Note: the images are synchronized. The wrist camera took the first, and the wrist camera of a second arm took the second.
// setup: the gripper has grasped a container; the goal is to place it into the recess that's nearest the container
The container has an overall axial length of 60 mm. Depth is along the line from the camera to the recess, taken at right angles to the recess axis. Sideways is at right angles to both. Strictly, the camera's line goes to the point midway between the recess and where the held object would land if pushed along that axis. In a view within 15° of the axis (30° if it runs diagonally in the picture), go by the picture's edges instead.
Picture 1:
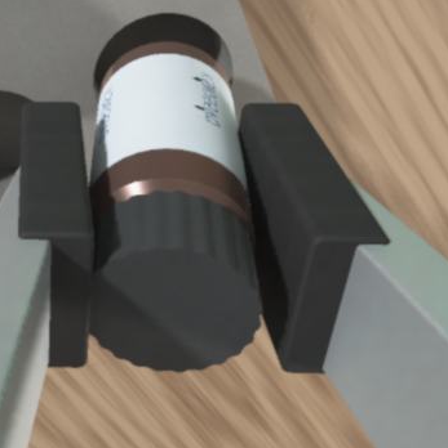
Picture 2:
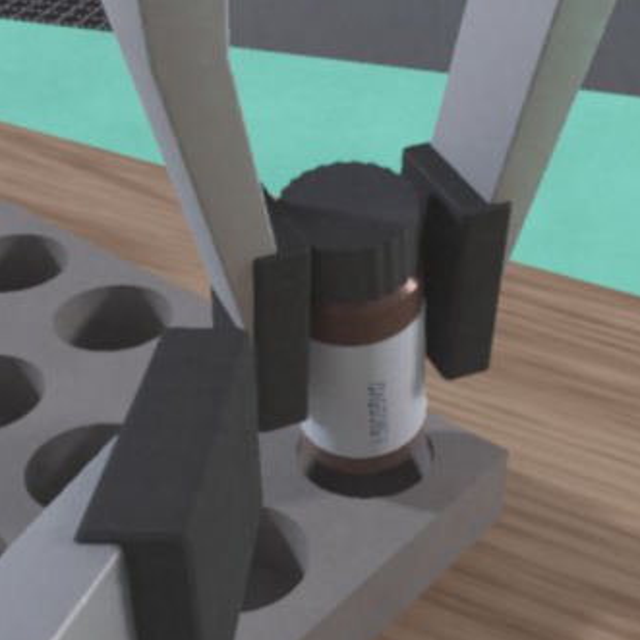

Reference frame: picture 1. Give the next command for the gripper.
Tilt the container's back end 10° right and 4° toward the camera, pivoting on its leading end. Then push it straight in.
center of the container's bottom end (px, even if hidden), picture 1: (164, 94)
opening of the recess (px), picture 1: (162, 79)
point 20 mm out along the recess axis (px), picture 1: (179, 119)
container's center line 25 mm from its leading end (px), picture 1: (165, 166)
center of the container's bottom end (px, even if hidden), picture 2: (363, 430)
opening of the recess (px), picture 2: (364, 451)
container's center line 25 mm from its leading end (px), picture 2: (357, 346)
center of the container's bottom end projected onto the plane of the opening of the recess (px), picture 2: (363, 454)
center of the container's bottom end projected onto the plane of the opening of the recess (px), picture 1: (159, 82)
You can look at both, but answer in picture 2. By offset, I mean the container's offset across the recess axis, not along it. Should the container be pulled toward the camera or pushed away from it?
pushed
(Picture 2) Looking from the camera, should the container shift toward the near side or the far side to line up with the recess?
Far side
